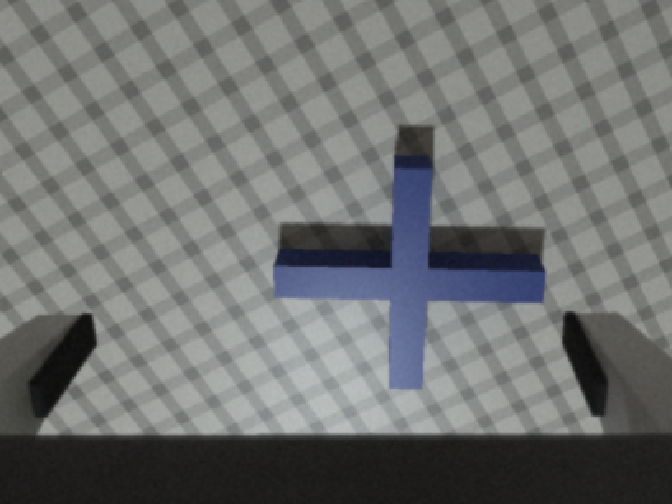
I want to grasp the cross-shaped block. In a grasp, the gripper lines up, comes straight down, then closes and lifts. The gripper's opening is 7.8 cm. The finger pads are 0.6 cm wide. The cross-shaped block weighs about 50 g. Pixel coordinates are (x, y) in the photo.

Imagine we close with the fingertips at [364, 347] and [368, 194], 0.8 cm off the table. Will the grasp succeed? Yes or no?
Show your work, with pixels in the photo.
Way in: clear.
The fingers overlap it by 0.9 cm from their tips.
Width at the pads: 1.5 cm
Once gripped, the pads press on it head-on.
Weight: about 50 g
Center of mass: [408, 275], 1.9 cm horizontally from the middle of where it's gripped
The pads can hold that.
Answer: Yes
